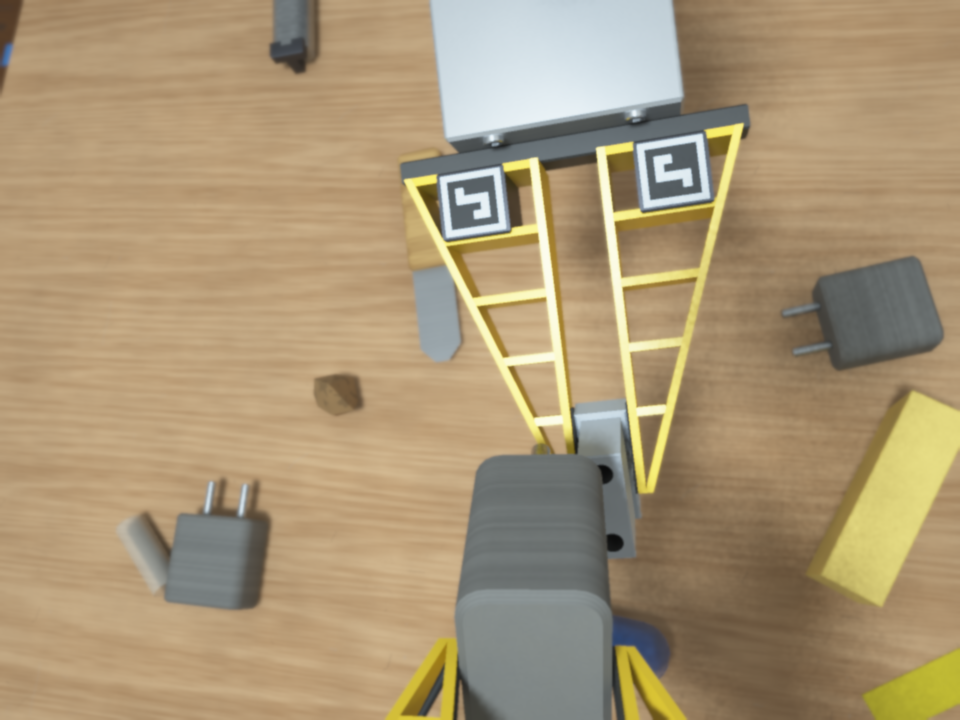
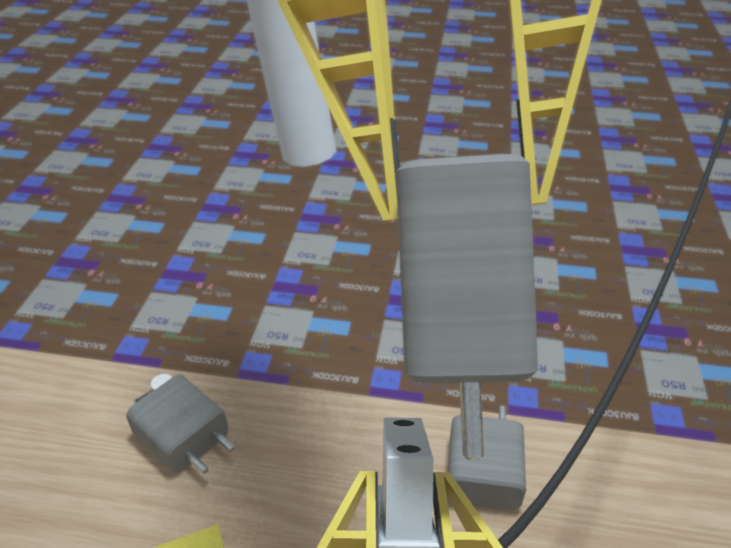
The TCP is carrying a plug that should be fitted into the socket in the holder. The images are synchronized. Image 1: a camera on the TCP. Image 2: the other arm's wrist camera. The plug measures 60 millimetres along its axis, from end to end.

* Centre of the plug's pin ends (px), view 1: [542, 484]
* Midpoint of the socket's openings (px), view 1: [607, 509]
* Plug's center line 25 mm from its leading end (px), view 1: [539, 554]
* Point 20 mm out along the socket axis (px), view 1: [605, 561]
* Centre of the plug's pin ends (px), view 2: [472, 445]
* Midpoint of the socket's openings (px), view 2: [406, 435]
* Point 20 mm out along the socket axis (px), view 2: [407, 350]
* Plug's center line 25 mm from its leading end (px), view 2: [467, 331]
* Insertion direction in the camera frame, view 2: [-0.01, 1.00, 0.07]
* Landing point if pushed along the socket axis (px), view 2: [472, 448]
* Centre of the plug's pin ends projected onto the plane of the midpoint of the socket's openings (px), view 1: [542, 482]

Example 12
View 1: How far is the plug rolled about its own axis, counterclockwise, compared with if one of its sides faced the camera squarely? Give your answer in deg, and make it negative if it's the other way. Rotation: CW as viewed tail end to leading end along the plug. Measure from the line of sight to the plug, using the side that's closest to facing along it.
3

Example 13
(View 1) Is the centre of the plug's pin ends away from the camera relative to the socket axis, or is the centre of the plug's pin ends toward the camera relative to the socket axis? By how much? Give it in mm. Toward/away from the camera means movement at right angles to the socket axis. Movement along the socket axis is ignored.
5.4 mm toward

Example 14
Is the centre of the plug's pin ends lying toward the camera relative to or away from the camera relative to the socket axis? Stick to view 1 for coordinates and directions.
Toward

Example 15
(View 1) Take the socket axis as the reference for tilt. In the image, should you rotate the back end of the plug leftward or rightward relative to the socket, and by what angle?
Leftward, 4°

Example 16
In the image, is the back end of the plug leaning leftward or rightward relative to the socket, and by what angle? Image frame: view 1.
Rightward, 4°

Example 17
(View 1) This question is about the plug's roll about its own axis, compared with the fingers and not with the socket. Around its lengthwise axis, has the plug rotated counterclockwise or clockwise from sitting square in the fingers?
Counterclockwise

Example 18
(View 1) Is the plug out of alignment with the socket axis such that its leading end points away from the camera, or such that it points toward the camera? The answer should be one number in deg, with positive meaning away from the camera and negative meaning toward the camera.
-3

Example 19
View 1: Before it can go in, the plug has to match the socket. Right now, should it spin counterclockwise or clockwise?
counterclockwise

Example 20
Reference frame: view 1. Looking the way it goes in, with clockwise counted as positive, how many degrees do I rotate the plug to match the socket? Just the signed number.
-8

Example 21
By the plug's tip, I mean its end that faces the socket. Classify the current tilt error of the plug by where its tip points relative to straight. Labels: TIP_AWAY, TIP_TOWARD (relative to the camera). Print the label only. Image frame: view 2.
TIP_TOWARD

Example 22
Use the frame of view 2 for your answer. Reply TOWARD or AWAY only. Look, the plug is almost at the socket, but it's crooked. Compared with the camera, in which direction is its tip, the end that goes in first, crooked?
TOWARD
